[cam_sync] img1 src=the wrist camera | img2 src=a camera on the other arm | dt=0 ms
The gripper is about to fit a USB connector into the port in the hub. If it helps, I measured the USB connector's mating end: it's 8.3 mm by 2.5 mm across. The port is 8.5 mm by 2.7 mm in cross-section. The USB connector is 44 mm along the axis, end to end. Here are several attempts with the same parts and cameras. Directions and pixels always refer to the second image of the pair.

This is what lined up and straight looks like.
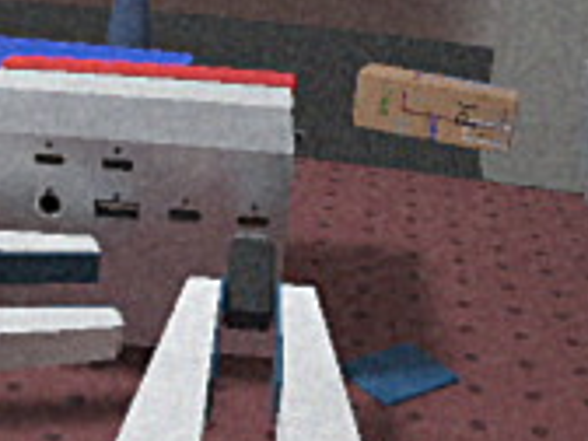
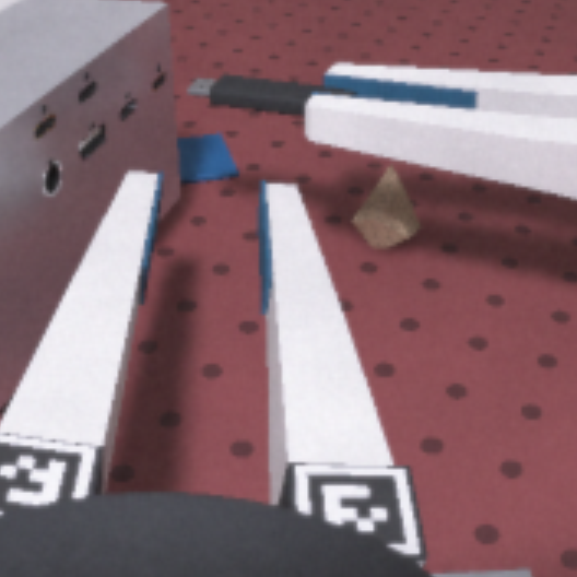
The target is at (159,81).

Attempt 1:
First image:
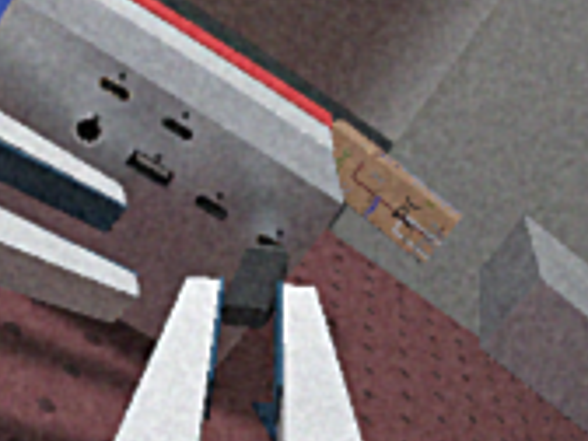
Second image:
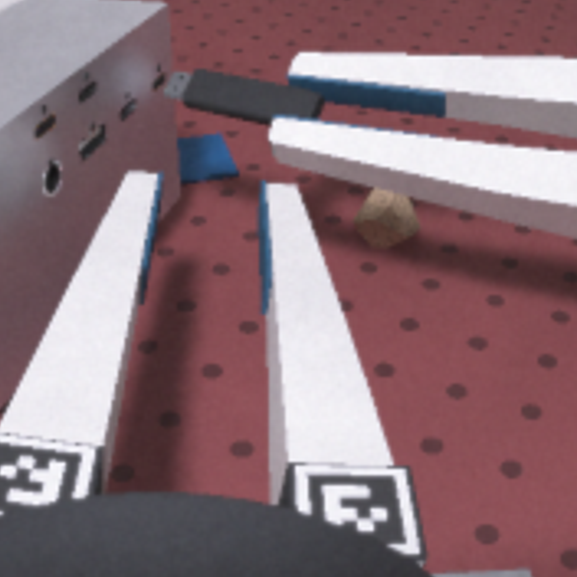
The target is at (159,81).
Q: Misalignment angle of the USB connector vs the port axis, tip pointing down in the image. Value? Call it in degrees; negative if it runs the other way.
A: -3.7

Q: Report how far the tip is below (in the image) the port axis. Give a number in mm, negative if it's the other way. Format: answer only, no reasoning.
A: 0.0

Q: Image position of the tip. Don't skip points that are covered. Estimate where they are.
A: (170,83)

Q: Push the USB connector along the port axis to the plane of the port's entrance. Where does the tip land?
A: (159,82)

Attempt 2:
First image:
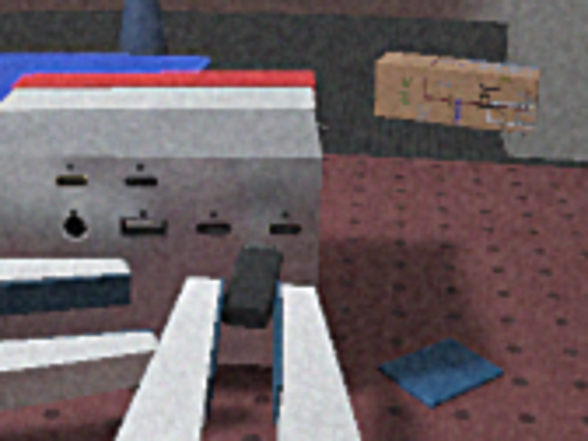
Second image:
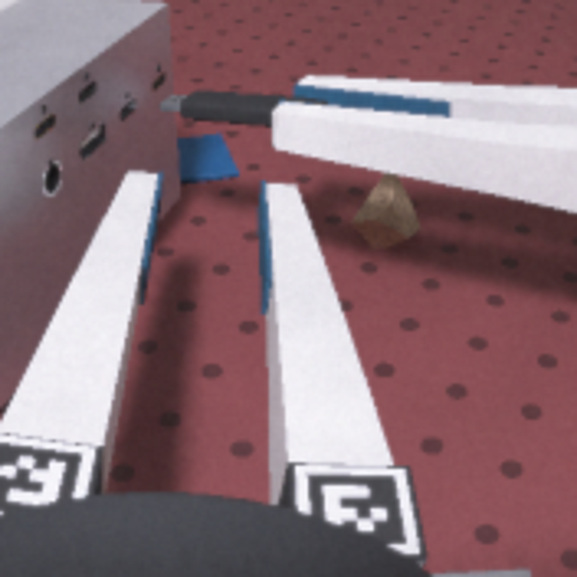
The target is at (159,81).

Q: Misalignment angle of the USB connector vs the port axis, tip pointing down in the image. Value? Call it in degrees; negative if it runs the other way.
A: +2.8

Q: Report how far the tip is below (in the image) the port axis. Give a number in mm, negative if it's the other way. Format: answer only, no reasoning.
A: +5.4

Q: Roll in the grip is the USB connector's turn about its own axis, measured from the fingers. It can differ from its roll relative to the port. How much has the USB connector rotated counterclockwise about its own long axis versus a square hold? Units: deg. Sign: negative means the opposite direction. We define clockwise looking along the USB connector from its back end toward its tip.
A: -0.2

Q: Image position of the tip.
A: (166,102)

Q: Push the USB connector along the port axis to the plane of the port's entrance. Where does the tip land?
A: (151,100)

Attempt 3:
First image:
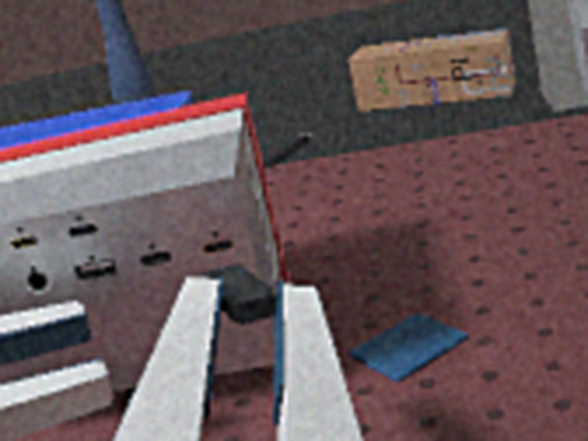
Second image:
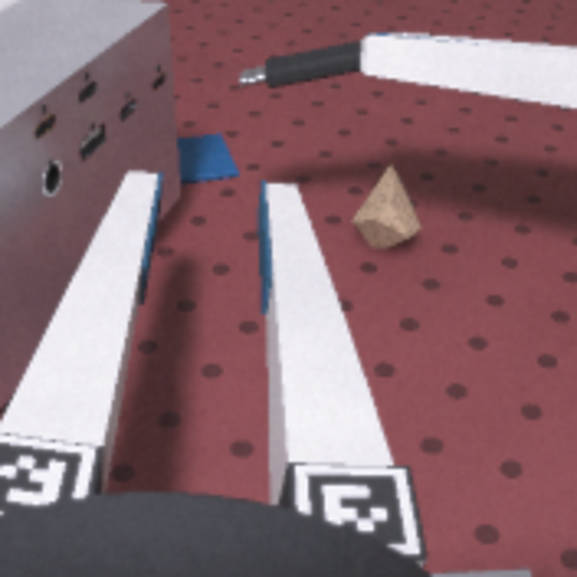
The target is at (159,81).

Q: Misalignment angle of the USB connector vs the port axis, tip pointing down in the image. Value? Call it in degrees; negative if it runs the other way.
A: +17.8

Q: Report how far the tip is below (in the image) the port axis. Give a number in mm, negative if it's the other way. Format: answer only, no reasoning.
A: -3.5

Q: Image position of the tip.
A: (241,79)

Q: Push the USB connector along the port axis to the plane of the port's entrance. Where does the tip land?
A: (161,69)

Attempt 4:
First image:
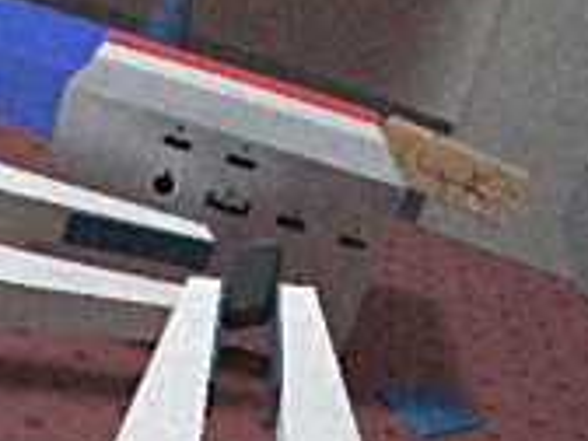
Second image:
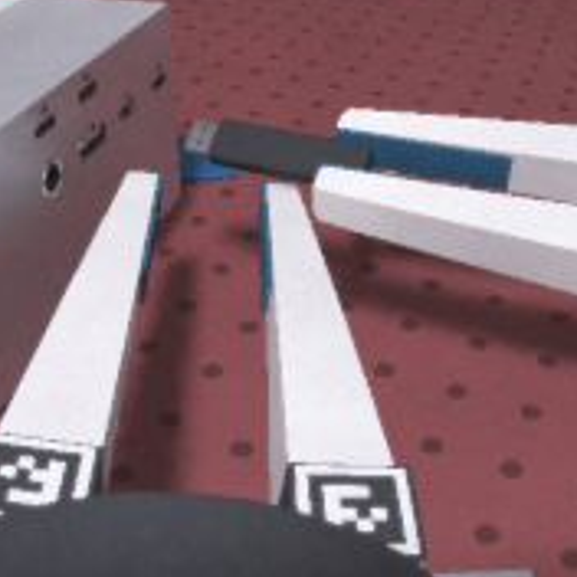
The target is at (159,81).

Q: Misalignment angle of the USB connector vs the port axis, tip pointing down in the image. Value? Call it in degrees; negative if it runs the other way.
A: -2.3

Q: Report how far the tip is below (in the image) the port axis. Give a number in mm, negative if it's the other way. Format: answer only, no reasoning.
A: +12.7

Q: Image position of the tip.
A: (191,135)

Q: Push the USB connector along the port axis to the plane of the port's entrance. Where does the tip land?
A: (113,123)
